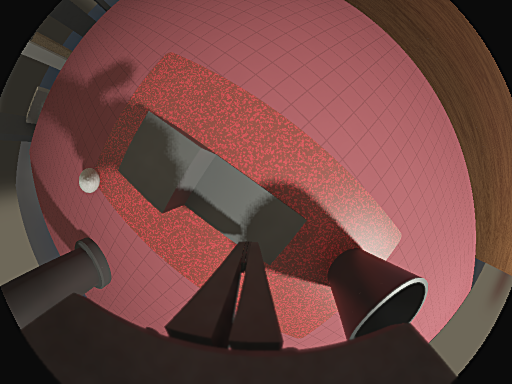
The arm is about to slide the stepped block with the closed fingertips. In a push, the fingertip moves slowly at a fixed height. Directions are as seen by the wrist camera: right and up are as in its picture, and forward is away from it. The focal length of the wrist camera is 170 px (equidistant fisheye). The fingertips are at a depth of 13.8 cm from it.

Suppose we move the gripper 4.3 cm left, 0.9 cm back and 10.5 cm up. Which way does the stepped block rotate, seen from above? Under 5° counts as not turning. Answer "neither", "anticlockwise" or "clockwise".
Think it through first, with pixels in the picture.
The push goes from (248, 245) to (197, 120).
In the picture, it goes mostly up.
The center of mass is at (190, 176).
The push's line passes right of the center of mass.
Pushing up, right of the center of mass, turns it counterclockwise.
Answer: anticlockwise
